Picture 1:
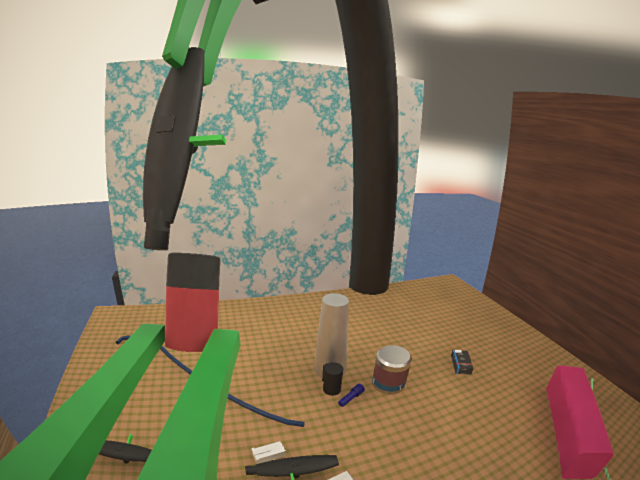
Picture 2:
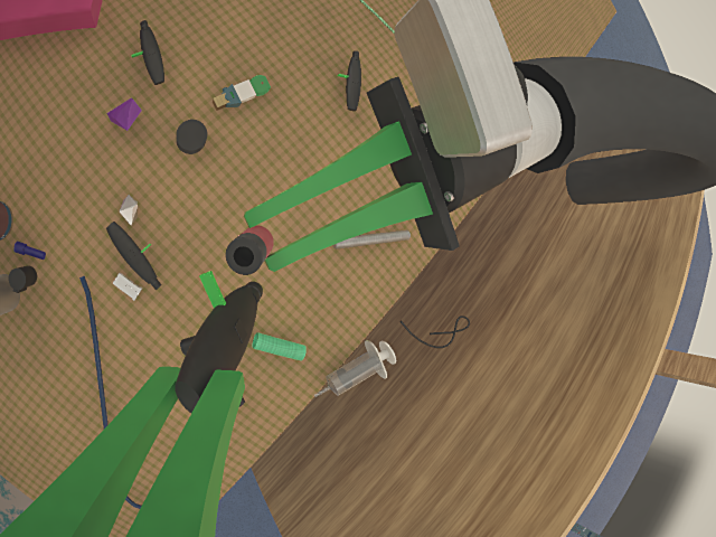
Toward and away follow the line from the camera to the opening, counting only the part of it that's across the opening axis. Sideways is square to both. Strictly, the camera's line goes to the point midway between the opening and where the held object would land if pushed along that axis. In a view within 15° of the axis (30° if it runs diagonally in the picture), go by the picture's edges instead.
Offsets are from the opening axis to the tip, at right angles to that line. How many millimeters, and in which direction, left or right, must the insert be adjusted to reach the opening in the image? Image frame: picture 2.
3.1 mm, left
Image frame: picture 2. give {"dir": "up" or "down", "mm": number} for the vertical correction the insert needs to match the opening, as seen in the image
{"dir": "up", "mm": 12.3}
